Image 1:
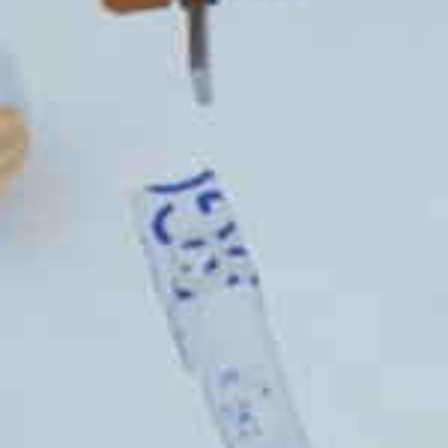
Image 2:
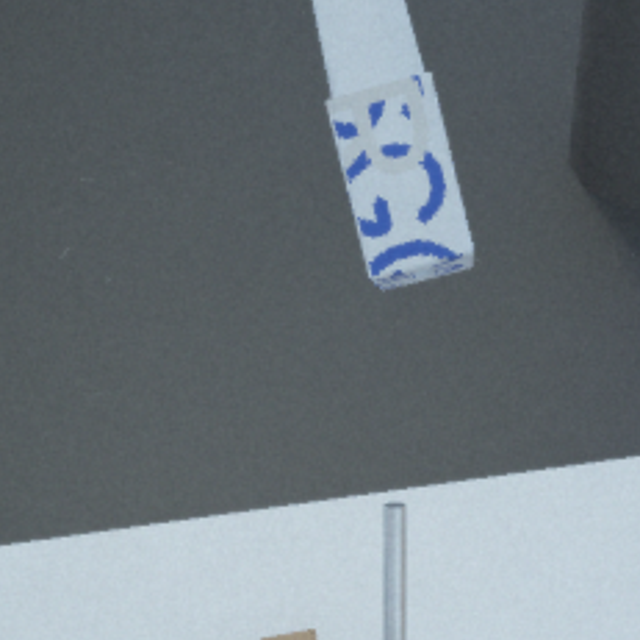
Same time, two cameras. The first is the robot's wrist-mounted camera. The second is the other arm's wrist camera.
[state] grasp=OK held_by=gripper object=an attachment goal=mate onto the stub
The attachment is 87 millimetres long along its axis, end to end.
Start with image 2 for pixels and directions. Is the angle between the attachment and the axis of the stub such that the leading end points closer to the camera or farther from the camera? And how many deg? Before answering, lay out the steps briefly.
If it were straight, the attachment would be seen about 95° from end-on
It's seen about 95° from end-on
Its tail end leans 95 - 95 = 0°
Answer: 0 deg

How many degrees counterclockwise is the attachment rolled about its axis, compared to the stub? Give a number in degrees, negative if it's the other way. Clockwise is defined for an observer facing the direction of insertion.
-3

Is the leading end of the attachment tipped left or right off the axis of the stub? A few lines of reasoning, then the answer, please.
Leading end at [424, 273]
20 mm back along its center line: [378, 83]
If it were straight, that would be at [425, 77]
The difference has a component of 46.4 px left
At about 9.58 px/mm, that's 46.4 / 9.58 = 4.8 mm
Its tail end leans asin(4.8 / 20) = 14° that way, so its leading end points right
Answer: right

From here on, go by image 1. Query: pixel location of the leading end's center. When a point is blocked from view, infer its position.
[181, 221]

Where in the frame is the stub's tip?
[201, 87]

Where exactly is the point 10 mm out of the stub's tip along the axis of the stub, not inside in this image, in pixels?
[203, 138]

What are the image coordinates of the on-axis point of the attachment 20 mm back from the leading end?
[224, 335]

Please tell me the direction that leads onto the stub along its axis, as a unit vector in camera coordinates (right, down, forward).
[-0.09, -0.80, 0.60]

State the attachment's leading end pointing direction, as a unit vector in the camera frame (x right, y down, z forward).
[-0.33, -0.74, 0.58]

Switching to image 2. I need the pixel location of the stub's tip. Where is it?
[395, 504]

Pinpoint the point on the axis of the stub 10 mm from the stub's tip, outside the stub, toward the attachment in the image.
[394, 411]

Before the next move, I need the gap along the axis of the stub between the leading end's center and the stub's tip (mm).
24.5

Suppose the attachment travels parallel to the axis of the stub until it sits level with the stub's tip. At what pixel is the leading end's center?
[424, 505]

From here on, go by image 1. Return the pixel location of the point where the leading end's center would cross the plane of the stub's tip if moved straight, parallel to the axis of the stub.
[177, 90]

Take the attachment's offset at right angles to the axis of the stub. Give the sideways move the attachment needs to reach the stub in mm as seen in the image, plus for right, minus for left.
+3.2 mm

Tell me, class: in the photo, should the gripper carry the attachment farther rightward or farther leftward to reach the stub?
It should carry it farther rightward.

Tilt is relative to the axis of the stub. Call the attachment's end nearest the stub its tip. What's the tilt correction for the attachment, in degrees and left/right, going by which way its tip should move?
14° right

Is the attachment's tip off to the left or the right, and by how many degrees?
The left, 14°
